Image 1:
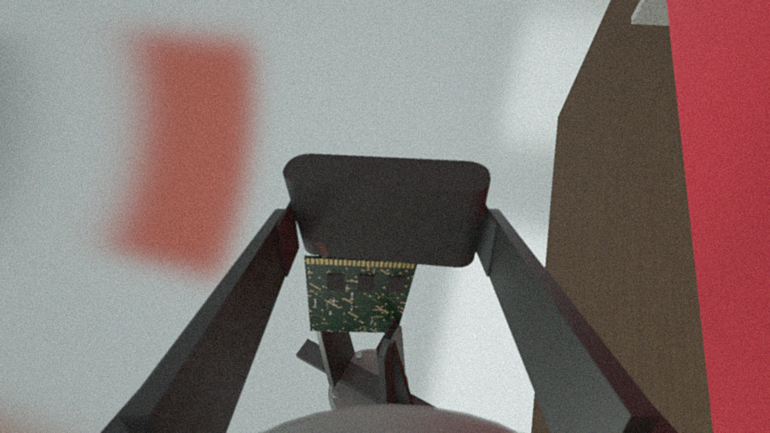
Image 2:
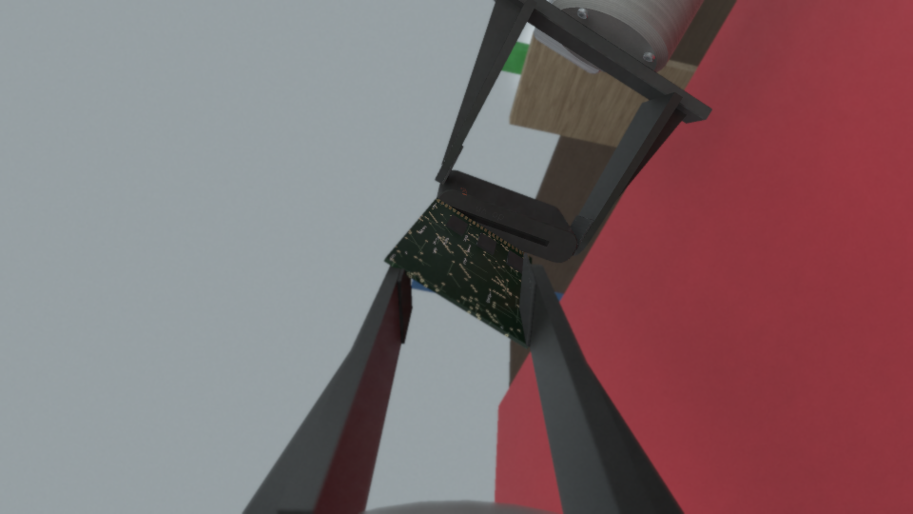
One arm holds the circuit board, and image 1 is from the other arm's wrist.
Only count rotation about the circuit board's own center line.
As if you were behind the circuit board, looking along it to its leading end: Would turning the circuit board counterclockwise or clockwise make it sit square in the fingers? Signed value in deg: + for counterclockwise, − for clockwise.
30
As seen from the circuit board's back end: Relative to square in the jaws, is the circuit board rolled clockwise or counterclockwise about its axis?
Clockwise
